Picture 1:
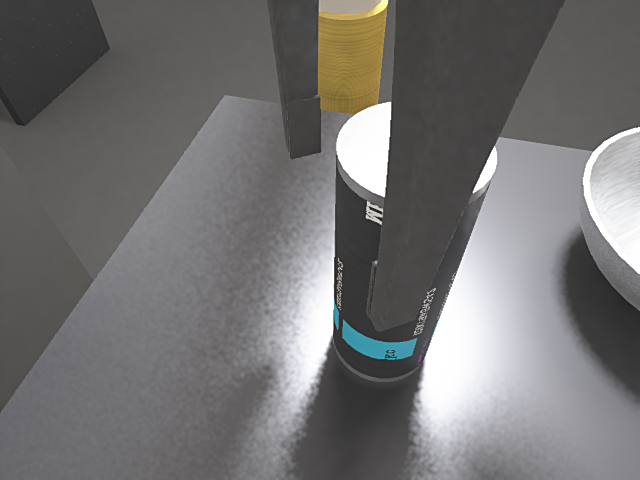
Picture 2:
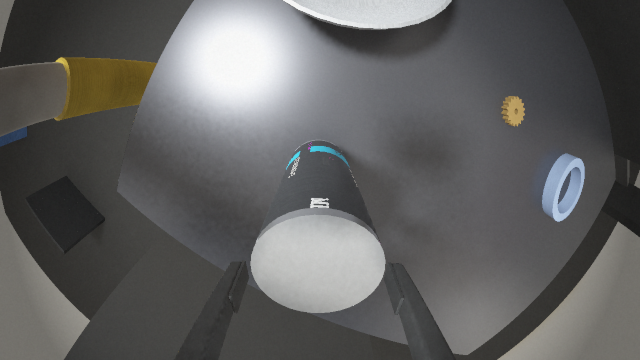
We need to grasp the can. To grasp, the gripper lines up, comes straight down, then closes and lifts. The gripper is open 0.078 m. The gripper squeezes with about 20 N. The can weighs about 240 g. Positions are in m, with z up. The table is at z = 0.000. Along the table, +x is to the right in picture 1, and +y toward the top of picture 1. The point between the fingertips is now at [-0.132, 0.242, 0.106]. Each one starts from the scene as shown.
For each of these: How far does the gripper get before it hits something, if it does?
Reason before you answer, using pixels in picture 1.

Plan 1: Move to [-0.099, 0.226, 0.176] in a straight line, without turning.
Path of the gripper's tip: [340, 221] to [491, 71]
Height above the table: 0.106 m to 0.176 m
Nothing is in the way.
Answer: All the way

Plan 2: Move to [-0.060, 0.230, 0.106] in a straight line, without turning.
Path of the gripper's tip: [340, 221] to [545, 244]
Height above the table: 0.106 m to 0.106 m
After 0.028 m, a finger hits the can at [378, 106].
Answer: About 0.028 m

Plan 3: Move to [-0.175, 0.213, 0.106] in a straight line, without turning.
Path of the gripper's tip: [340, 221] to [213, 288]
Height above the table: 0.106 m to 0.106 m
Nothing is in the way.
Answer: All the way
